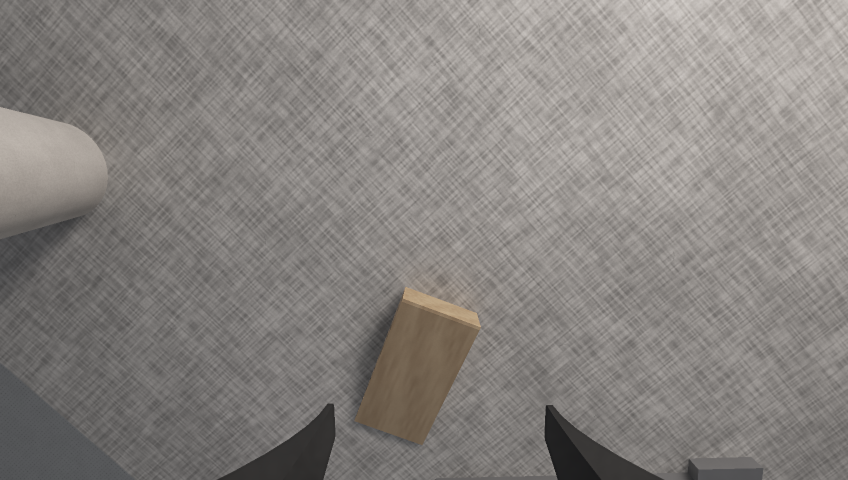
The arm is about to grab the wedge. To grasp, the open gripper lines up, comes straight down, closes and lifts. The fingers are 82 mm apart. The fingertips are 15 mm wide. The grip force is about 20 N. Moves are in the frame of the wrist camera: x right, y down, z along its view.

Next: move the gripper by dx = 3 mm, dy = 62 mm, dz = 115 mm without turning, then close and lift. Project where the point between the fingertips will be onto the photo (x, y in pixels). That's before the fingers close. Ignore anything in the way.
(438, 438)

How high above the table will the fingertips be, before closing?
8 mm

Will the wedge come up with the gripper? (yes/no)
no

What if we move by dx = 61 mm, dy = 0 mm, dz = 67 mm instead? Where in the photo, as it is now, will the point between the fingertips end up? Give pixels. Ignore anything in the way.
(545, 367)
